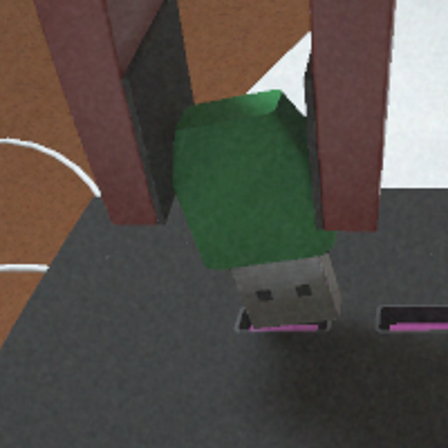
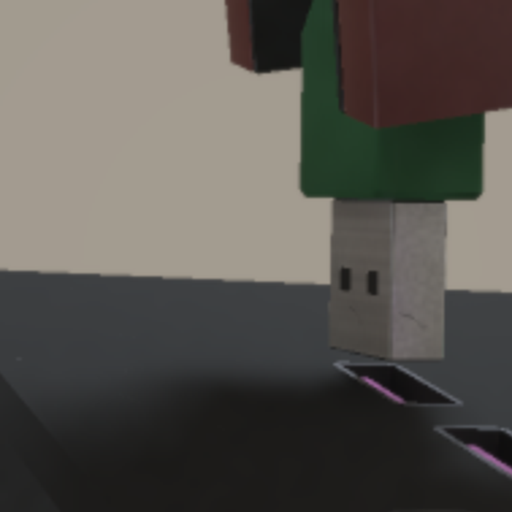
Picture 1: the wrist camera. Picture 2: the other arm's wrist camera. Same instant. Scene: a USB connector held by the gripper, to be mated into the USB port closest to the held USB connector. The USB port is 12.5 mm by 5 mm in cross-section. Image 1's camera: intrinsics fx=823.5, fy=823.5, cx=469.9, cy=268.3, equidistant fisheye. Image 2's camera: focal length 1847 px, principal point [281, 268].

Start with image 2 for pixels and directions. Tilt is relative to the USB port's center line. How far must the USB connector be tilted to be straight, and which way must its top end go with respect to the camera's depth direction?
7 degrees, top end toward the camera

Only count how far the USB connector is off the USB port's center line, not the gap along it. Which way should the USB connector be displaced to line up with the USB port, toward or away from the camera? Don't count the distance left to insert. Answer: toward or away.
away

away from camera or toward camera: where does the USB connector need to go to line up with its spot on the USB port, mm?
away from camera, 4 mm

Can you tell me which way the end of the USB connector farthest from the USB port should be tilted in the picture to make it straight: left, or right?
Right

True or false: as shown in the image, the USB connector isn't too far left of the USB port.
False

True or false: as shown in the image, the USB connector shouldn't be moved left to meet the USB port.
True

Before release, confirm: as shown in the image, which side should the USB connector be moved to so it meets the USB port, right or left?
Right
